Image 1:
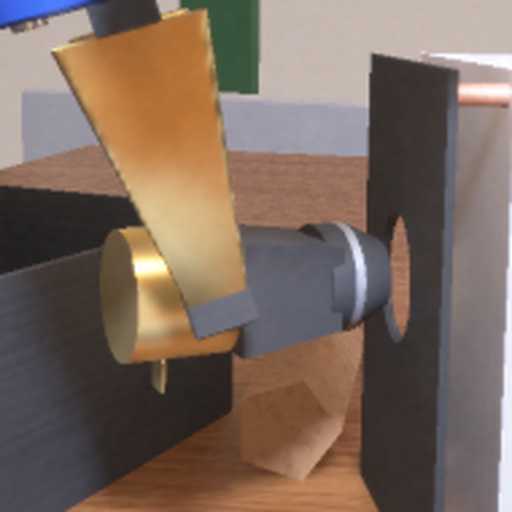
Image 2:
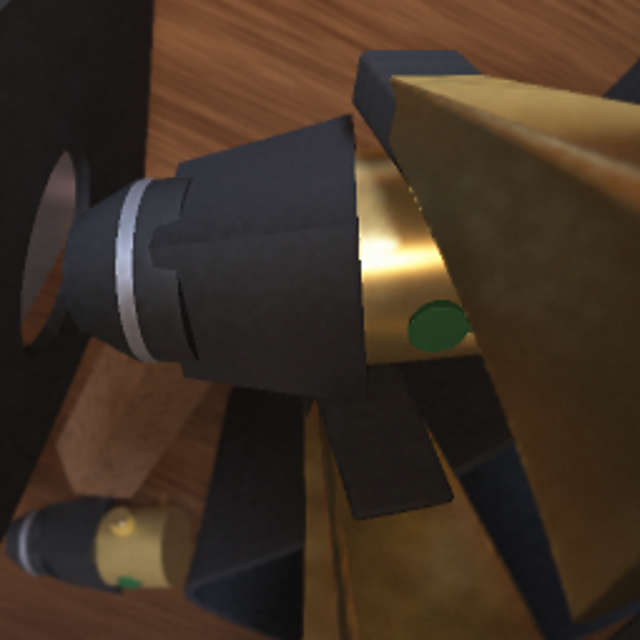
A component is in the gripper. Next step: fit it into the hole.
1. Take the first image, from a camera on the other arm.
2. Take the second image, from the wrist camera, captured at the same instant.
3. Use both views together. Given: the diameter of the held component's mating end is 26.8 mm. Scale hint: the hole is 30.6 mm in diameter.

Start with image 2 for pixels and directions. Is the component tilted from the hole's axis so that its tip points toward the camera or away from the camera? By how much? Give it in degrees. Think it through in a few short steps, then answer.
If it were straight, the component would be seen about 79° from end-on
It's seen about 68° from end-on
Its back end leans 79 - 68 = 11° toward the camera, so its tip points away from the camera
So: away, 11 degrees

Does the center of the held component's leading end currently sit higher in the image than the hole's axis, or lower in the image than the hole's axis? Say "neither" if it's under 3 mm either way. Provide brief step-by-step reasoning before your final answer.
Tip at (88, 272), hole at (59, 251)
Gap along the axis ≈ 4.5 mm
Pushed straight in, it lands at (59, 266)
Its miss has a component of 15.0 px down in the image
Scale that way ≈ 6.58 px/mm
Offset = 15.0 / 6.58 = 2.3 mm
So: neither

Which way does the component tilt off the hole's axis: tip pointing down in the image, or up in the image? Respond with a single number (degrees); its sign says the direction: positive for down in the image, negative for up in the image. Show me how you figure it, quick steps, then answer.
Tip at (88, 272)
30 mm back along its center line: (290, 263)
If it were straight, that would be at (288, 306)
The difference has a component of 42.6 px up in the image
At about 7.03 px/mm, that's 42.6 / 7.03 = 6.1 mm
Its back end leans asin(6.1 / 30) = 12° that way, so its tip points down in the image
So: 12

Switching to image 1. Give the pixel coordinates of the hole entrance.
(395, 276)

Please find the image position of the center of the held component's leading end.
(374, 273)

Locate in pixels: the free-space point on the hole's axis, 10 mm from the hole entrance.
(355, 277)

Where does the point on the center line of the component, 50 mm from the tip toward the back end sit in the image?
(177, 291)

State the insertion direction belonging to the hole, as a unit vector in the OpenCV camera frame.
[0.95, 0.00, 0.31]

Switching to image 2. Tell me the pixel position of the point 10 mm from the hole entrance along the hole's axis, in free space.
(124, 264)

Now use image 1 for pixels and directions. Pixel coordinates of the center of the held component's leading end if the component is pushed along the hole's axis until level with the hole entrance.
(392, 273)
